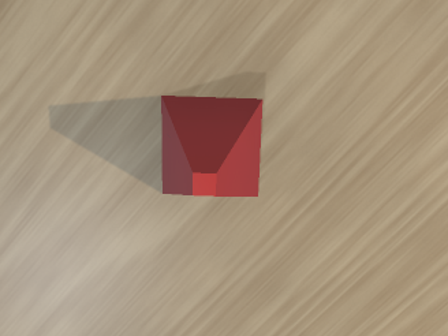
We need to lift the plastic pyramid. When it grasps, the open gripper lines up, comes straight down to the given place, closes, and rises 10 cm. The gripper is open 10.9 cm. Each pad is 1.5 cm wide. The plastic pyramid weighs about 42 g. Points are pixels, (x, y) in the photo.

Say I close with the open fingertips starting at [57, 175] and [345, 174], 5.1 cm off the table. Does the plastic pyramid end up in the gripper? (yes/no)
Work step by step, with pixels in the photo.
Way in: clear.
The fingers overlap it by 0.8 cm from their tips.
Width at the pads: 1.3 cm
Once gripped, the pads press on it about 15° from head-on.
Weight: about 42 g
Center of mass: [209, 157], 0.1 cm horizontally from the middle of where it's gripped
The pads can hold that.
Answer: yes
